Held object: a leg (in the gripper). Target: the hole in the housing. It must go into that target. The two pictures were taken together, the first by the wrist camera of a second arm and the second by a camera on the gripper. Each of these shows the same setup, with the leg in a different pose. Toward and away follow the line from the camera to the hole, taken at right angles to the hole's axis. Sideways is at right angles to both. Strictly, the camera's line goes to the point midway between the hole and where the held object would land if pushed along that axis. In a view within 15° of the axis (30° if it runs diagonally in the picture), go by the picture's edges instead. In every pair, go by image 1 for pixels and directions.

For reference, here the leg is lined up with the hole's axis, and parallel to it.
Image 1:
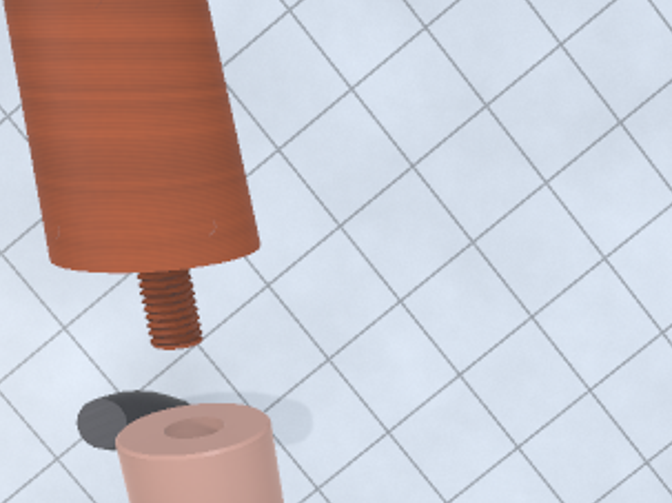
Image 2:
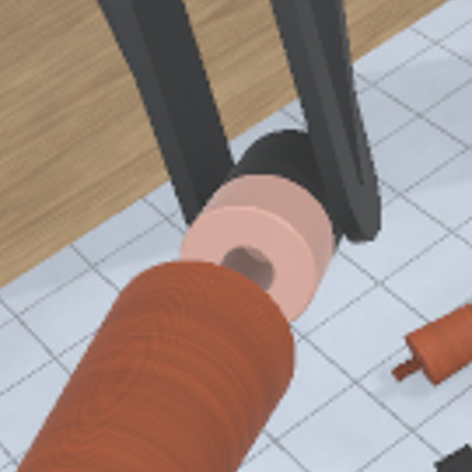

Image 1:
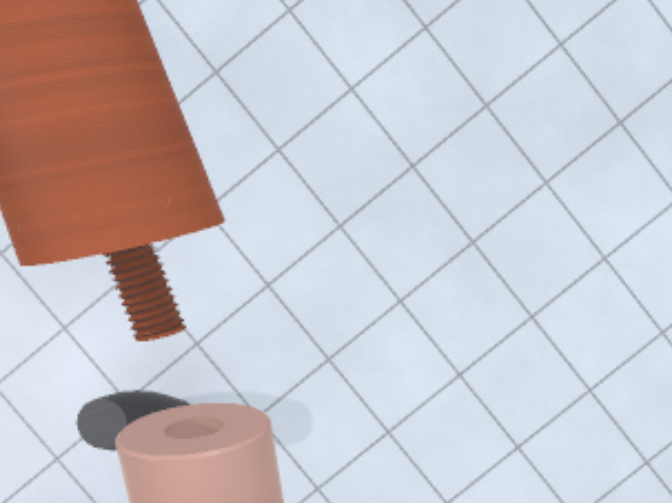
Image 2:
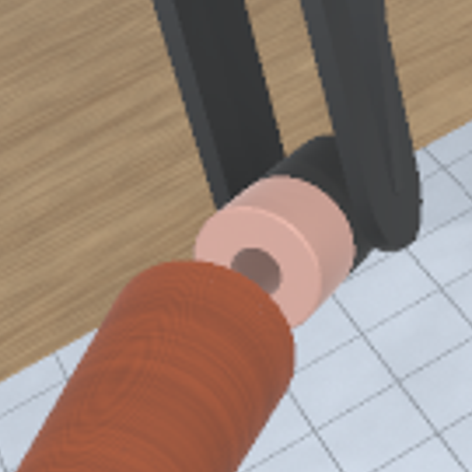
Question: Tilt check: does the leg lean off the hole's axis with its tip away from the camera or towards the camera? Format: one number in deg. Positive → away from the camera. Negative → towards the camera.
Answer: -6.9
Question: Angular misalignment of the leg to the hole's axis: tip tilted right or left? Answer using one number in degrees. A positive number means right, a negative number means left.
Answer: +8.5
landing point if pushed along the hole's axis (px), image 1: (180, 428)

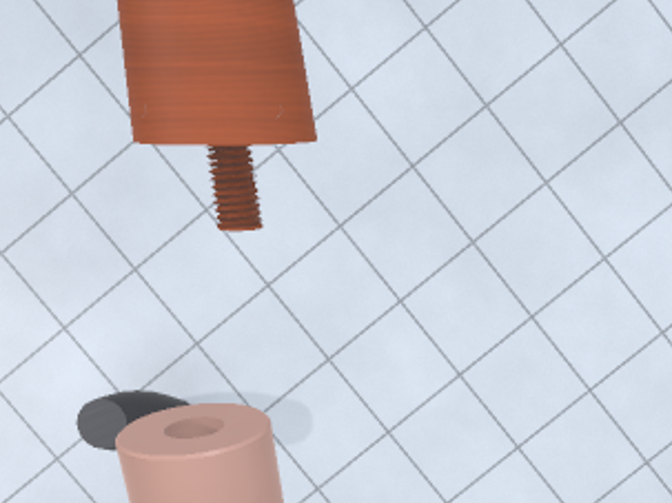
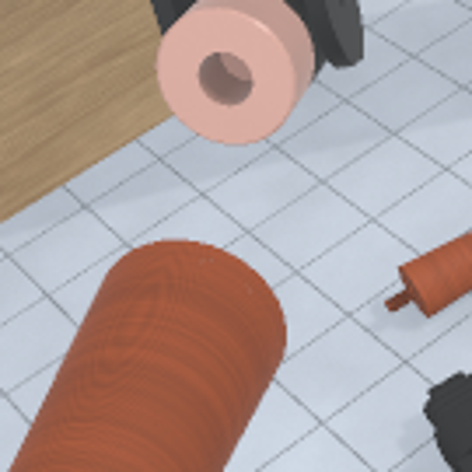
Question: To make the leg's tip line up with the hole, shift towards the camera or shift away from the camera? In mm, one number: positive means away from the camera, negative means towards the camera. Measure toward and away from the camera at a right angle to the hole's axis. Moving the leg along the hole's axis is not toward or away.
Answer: -17
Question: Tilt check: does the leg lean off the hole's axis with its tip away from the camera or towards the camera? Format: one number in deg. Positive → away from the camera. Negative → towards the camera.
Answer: -3.1
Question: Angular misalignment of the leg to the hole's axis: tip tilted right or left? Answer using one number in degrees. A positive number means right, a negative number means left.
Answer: -1.1
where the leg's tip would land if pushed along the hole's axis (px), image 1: (264, 376)

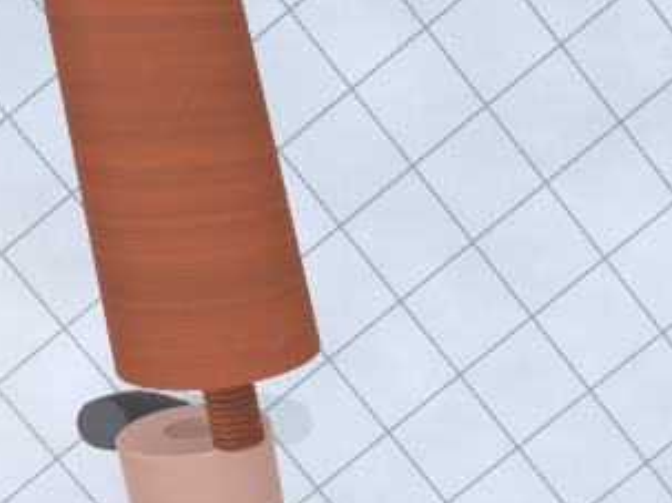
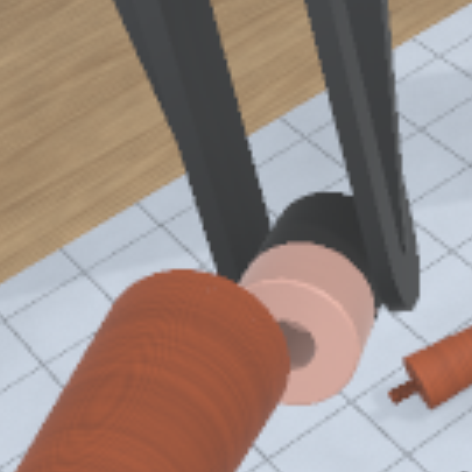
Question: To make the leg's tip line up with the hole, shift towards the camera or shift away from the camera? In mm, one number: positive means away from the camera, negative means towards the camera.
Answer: +8
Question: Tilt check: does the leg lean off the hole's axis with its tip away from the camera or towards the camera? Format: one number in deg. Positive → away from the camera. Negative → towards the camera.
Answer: +0.7
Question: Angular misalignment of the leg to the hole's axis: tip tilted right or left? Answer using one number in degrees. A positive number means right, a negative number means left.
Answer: +1.6
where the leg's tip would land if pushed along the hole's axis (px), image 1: (240, 444)

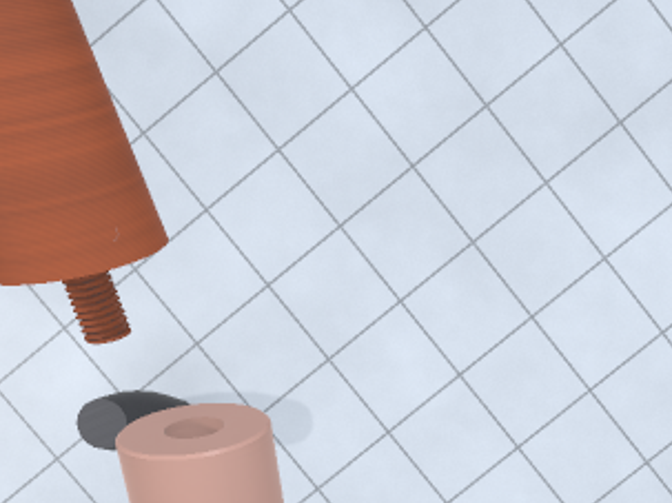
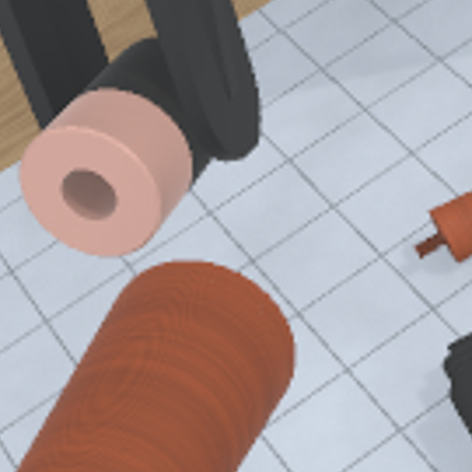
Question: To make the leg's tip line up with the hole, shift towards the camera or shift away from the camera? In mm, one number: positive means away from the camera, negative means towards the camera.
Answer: -20
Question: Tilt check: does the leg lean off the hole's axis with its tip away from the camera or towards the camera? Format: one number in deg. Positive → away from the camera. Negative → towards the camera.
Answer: +1.4
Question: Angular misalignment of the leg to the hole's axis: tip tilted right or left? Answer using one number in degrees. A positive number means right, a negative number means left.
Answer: +7.3
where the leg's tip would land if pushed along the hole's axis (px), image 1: (120, 387)
